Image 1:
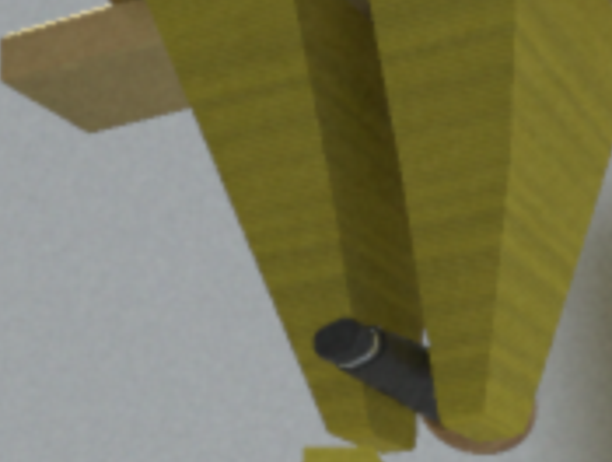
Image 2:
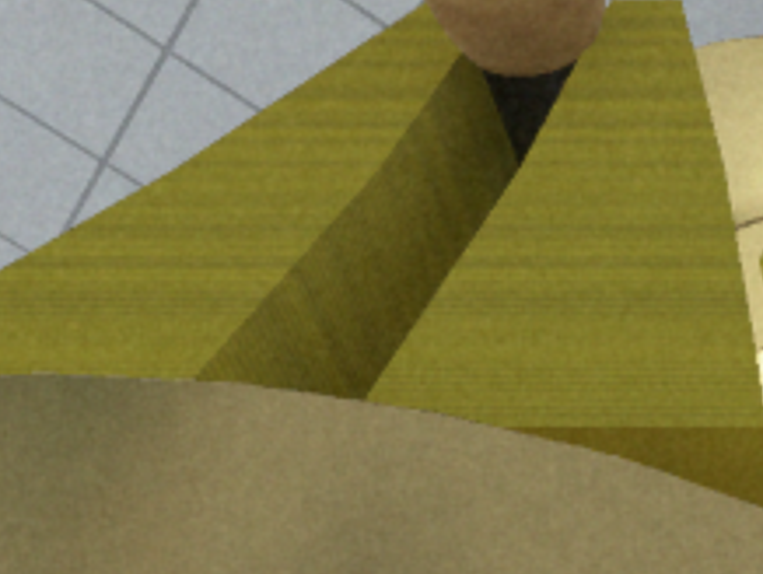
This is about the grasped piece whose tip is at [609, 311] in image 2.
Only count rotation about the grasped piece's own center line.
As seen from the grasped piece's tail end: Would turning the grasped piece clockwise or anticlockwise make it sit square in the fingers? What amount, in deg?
18° anticlockwise
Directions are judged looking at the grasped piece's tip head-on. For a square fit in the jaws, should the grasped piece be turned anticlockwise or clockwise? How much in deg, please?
18° clockwise
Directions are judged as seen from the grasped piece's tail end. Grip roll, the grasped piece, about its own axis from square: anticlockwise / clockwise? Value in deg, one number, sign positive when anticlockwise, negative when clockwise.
-18
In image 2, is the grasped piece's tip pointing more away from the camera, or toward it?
away
